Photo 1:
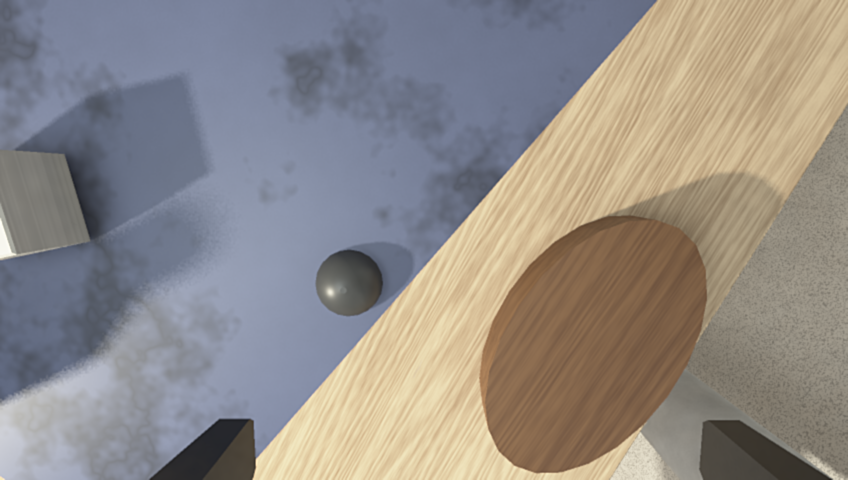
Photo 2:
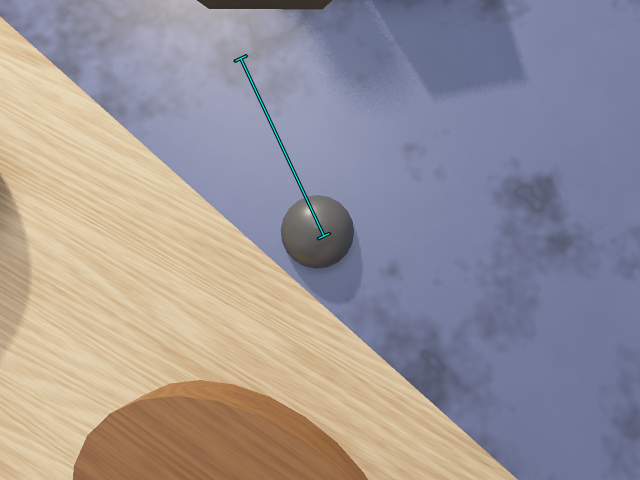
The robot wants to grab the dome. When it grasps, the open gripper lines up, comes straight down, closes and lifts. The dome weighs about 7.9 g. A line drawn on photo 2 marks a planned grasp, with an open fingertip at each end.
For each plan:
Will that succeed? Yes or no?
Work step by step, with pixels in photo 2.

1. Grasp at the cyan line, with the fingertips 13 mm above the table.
Open fingertips: (240, 58) and (324, 236)
Way in: a finger hits the dome at (320, 236).
Answer: No
